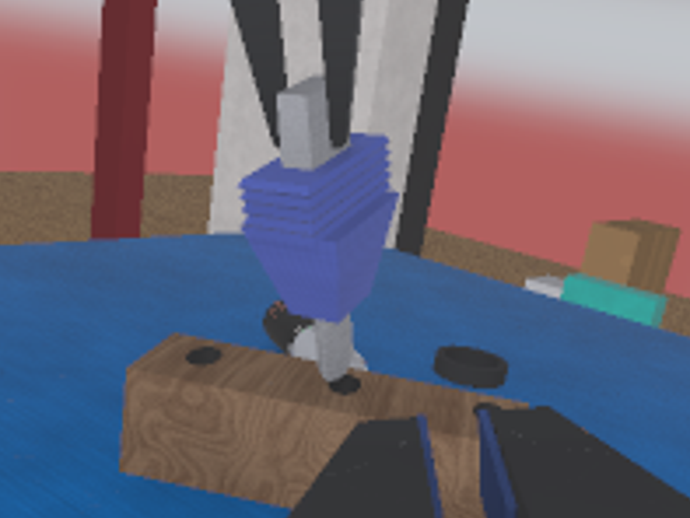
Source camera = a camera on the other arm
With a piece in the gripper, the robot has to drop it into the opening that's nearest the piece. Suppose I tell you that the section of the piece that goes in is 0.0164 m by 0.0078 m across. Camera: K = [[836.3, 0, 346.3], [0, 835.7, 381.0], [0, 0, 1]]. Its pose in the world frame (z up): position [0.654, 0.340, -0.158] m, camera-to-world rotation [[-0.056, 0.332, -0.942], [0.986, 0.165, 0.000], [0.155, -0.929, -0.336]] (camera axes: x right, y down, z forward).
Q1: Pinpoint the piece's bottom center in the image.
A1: (337, 370)
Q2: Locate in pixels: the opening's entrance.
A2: (344, 384)
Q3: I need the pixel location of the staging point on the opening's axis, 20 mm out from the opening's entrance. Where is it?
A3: (355, 320)
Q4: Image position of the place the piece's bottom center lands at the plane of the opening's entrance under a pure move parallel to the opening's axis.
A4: (335, 378)
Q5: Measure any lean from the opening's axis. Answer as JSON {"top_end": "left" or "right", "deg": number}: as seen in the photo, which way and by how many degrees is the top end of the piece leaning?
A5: {"top_end": "left", "deg": 12.1}
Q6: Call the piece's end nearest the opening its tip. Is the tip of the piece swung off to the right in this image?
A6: Yes.
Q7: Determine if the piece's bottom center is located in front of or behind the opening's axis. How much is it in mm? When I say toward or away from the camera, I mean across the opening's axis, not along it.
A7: Can't tell exactly from this view: somewhere between 6 mm in front and 8 mm behind. A closer look or another angle would help.
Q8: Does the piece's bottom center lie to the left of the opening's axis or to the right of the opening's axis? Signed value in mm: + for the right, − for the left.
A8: -3
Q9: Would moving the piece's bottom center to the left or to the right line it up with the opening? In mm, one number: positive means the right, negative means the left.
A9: 3
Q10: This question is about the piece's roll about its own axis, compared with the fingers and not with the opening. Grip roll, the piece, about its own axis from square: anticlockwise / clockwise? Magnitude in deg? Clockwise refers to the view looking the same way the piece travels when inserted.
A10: Can't tell exactly from this view: probably between 40.0° clockwise and 9.0° clockwise. A closer look or another angle would help.
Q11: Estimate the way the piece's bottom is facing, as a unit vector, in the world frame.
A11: [-0.24, 0.21, -0.95]
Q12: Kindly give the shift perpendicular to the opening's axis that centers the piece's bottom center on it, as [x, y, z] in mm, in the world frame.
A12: [3.5, 3.0, 0.0]
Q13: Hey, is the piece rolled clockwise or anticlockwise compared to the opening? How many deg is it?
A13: Can't tell exactly from this view: probably between 38.0° clockwise and 7.0° clockwise. A closer look or another angle would help.
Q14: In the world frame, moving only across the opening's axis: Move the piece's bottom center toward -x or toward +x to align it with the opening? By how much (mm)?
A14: Unclear from this view: somewhere between 0 mm and 13 mm +x. I'd look again from closer, or from another side.
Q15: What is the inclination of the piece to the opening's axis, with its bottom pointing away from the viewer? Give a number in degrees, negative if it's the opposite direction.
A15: 14.3
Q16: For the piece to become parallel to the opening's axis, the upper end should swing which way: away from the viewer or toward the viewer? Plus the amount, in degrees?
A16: away, 14.3°
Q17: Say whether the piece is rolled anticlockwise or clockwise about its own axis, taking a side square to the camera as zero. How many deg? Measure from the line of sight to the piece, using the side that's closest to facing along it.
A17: Unclear from this view: somewhere between 43.0° clockwise and 13.0° clockwise. A closer look or another angle would help.
